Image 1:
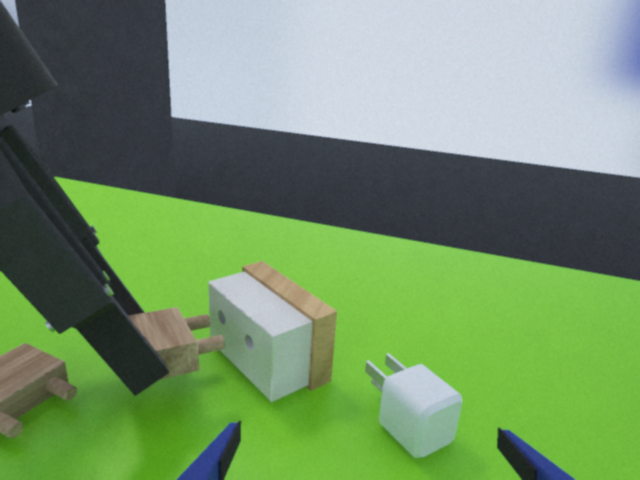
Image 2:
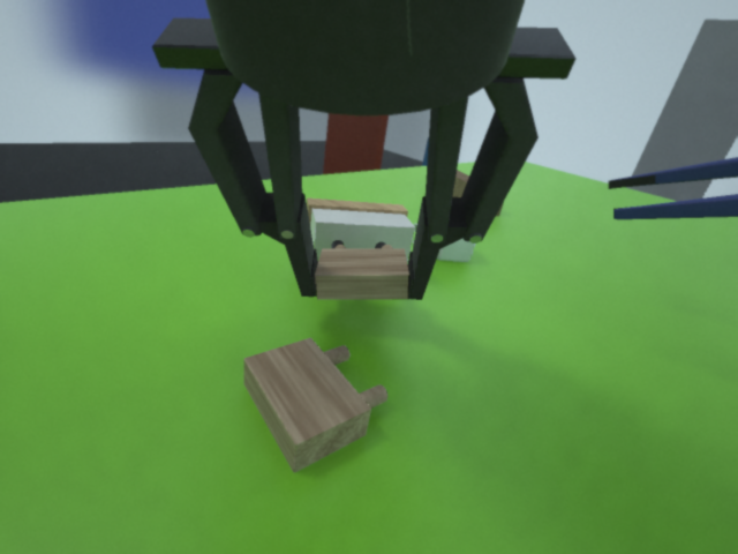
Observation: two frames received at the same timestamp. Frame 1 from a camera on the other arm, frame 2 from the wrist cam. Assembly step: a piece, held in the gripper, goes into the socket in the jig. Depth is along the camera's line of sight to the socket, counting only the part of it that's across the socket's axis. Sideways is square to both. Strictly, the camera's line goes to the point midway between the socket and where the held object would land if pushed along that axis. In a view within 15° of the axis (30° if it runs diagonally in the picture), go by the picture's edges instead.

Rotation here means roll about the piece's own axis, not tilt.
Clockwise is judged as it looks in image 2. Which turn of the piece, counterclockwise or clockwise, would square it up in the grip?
clockwise
